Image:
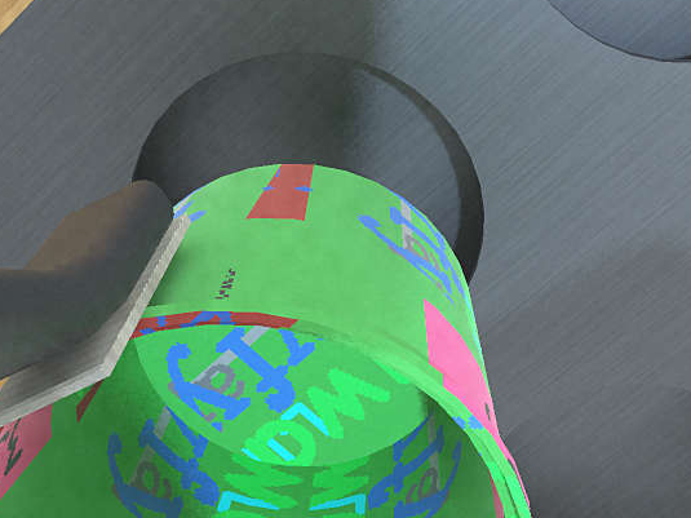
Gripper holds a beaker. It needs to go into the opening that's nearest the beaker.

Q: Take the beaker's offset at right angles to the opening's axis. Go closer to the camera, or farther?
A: Closer.
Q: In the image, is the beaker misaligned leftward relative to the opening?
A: No
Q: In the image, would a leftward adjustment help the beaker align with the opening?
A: Yes
